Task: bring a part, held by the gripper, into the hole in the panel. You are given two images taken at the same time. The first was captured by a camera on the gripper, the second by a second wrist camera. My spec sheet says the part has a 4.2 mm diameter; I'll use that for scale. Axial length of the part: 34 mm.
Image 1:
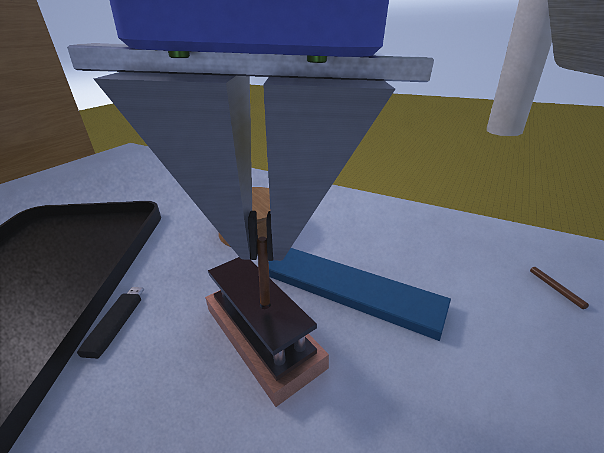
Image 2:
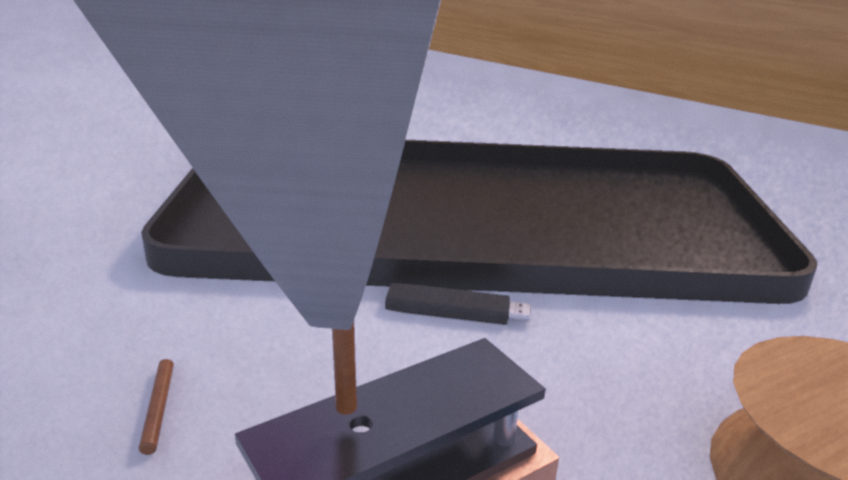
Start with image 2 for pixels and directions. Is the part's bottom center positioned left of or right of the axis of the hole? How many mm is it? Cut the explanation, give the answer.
left, 3 mm

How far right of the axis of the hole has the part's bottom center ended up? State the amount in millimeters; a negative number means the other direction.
-3

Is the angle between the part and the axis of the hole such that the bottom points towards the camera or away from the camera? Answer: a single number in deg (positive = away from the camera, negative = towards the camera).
+4

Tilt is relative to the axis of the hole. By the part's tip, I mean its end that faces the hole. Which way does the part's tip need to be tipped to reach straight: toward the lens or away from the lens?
Toward the lens, by 4°.
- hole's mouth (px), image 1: (265,305)
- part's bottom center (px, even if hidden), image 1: (265,303)
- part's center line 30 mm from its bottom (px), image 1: (262,246)
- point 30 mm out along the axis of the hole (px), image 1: (258,251)
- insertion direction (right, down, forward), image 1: [0.03, 0.85, 0.53]
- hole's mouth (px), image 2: (360,423)
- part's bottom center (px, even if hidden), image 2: (346,409)
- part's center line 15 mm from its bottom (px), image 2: (344,351)
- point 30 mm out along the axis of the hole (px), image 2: (359,298)
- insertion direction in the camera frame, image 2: [-0.03, 0.88, 0.47]
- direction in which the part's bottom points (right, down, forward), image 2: [-0.03, 0.85, 0.53]
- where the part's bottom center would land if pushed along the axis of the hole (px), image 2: (346,424)
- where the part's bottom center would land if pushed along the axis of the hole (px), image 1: (266,309)
